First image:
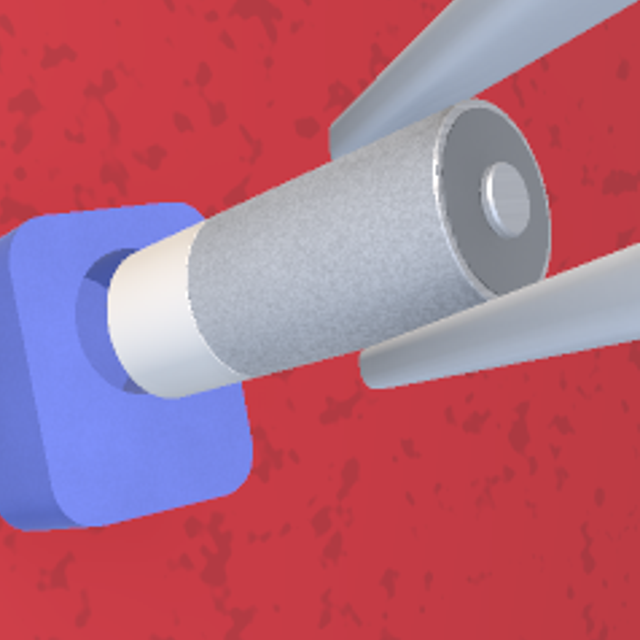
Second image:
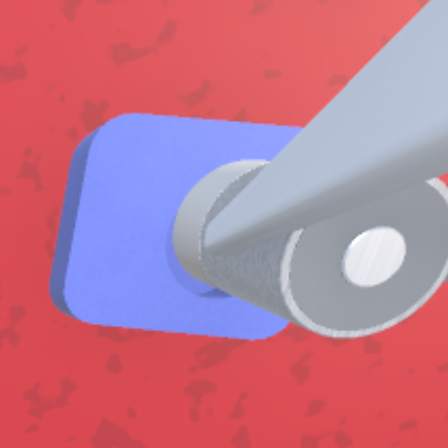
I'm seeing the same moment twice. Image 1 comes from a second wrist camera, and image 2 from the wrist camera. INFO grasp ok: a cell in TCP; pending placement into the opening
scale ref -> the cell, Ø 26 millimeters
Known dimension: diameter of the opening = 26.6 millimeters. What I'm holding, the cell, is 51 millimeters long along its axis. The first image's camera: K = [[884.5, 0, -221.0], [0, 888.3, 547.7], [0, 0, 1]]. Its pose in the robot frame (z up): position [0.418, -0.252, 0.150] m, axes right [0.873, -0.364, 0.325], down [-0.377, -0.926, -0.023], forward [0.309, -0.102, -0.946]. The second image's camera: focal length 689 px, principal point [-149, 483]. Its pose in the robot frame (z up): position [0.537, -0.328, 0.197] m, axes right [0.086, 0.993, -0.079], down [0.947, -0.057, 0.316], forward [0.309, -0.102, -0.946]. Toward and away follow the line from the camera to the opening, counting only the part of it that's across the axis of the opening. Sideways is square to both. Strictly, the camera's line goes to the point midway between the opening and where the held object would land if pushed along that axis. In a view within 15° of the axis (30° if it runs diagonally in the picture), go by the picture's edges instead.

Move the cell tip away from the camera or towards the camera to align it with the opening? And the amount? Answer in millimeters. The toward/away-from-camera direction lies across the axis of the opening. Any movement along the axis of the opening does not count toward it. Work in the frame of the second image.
2 mm away
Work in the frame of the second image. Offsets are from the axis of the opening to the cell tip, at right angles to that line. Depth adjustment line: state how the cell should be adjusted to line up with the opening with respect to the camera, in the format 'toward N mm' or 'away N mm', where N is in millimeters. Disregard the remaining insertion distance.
away 2 mm
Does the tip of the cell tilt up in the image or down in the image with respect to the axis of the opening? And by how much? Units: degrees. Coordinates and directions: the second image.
8° up
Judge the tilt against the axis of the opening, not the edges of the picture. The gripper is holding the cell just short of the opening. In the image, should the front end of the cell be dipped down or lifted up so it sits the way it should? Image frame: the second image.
down
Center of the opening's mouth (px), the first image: [136, 321]
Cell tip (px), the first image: [160, 324]
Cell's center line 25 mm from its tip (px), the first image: [300, 274]
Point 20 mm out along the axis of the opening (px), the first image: [223, 288]
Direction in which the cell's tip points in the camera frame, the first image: [-0.44, 0.07, 0.90]
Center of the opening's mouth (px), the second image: [224, 240]
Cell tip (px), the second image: [233, 224]
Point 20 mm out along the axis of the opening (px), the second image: [266, 238]
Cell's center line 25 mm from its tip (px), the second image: [289, 238]
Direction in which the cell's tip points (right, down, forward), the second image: [0.07, -0.44, 0.90]
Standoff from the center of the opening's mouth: 9 mm
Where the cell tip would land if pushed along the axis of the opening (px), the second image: [217, 226]
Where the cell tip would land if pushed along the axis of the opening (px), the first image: [126, 336]
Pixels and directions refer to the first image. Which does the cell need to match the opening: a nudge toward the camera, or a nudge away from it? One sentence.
It needs a nudge away from the camera.
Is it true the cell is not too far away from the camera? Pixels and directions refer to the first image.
Yes
